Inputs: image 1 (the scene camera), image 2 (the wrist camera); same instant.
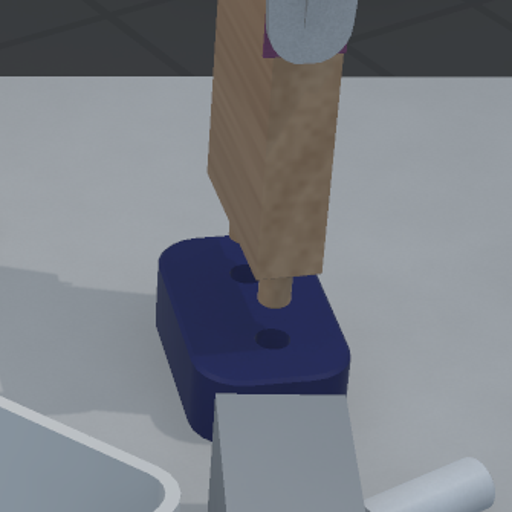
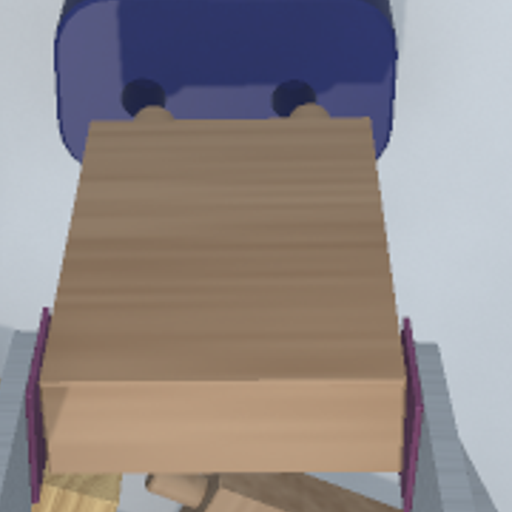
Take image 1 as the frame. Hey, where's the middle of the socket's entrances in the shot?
(259, 305)
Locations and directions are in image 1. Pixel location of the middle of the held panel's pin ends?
(258, 268)
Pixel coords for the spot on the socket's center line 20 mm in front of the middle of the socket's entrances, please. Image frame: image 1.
(265, 231)
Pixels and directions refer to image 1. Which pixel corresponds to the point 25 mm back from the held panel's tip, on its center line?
(266, 172)
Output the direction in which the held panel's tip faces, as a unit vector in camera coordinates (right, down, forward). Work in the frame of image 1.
[0.02, 0.81, 0.59]
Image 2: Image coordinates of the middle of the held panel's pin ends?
(231, 122)
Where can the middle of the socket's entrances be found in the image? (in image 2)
(218, 99)
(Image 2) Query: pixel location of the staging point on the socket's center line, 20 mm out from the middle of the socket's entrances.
(216, 157)
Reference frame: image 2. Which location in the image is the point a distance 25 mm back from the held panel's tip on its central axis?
(229, 200)
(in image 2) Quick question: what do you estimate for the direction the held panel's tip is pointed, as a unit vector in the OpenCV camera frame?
[0.03, -0.53, 0.85]
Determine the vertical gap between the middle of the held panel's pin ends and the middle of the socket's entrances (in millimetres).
9 mm
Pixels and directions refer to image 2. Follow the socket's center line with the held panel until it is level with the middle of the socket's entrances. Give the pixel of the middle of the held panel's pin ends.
(232, 99)
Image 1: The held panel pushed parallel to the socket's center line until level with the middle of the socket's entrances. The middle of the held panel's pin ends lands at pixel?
(256, 299)
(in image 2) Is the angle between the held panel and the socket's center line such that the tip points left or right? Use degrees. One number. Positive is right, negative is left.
0
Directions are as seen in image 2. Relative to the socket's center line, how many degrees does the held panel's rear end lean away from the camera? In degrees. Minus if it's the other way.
0
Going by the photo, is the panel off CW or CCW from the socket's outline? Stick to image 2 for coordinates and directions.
It's off 2° CCW.
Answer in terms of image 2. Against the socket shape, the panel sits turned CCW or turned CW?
CCW
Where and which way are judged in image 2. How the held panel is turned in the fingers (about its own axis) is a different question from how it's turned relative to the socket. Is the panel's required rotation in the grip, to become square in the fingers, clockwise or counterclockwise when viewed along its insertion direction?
Clockwise
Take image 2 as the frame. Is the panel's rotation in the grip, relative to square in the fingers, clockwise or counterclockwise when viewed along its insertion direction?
Counterclockwise
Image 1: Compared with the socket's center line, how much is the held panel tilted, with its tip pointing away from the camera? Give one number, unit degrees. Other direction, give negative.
0
